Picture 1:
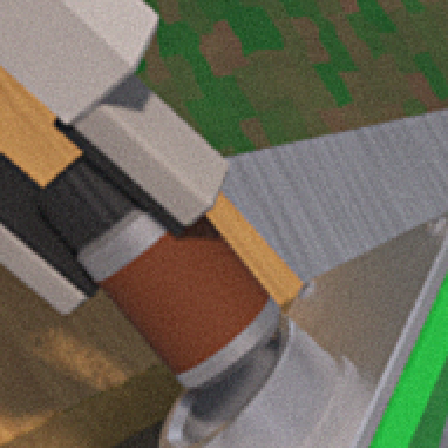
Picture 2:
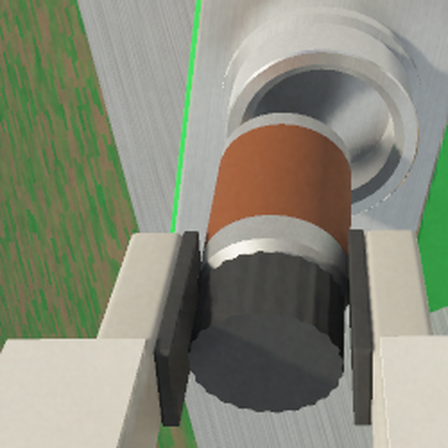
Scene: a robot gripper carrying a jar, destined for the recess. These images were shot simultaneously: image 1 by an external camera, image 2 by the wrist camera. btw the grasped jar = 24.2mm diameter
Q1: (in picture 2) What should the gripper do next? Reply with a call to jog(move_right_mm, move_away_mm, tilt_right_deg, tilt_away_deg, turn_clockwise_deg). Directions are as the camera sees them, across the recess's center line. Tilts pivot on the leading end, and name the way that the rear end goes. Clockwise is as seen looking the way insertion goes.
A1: jog(6.5, -2.5, 2, -10, 0)
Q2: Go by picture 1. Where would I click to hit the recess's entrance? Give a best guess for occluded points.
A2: (223, 385)
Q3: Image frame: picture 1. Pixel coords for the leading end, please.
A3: (237, 354)
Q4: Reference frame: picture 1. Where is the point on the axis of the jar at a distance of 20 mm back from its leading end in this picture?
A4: (172, 274)
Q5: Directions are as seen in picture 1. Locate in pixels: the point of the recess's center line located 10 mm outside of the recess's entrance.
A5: (187, 352)
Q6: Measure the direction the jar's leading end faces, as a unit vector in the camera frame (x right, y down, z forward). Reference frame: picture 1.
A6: [0.62, 0.74, 0.24]
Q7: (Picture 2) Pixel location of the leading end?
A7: (286, 158)
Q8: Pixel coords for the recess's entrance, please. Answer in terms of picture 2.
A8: (321, 139)
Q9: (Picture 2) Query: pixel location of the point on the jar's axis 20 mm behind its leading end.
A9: (279, 232)
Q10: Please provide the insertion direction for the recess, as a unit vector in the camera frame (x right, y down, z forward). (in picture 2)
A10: [0.02, -0.47, 0.88]
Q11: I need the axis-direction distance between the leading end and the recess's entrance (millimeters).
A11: 3.1
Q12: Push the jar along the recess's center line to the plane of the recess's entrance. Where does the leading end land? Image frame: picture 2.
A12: (287, 149)
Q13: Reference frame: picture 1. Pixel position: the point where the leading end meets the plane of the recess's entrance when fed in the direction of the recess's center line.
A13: (248, 364)
